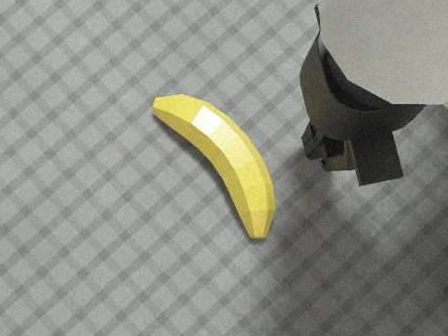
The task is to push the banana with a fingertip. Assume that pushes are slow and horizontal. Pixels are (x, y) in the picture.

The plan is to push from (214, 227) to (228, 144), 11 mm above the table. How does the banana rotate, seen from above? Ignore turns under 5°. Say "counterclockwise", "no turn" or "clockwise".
counterclockwise
